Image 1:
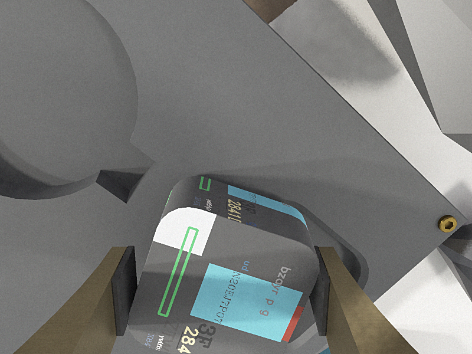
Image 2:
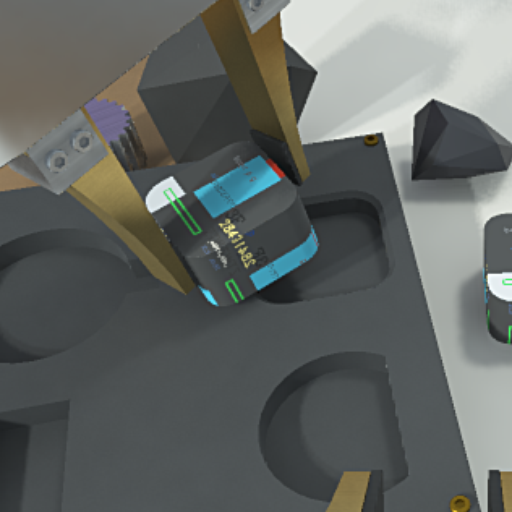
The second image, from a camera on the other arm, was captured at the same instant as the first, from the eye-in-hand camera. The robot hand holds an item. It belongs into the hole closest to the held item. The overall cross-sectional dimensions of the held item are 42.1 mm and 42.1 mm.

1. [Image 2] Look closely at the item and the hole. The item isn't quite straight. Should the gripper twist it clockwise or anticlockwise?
clockwise

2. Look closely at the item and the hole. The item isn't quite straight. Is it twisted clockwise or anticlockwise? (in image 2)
anticlockwise

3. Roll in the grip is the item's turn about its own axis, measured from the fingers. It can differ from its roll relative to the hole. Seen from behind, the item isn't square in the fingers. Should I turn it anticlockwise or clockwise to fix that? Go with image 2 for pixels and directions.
anticlockwise

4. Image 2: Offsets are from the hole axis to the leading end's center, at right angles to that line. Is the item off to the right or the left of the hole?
It's off to the left.

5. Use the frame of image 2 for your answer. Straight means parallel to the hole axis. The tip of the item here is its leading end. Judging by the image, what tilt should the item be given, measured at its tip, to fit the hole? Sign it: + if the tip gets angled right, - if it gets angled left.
-7°

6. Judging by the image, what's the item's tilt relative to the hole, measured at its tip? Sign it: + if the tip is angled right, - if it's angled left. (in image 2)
7°

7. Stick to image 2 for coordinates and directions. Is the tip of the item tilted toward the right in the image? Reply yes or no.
yes
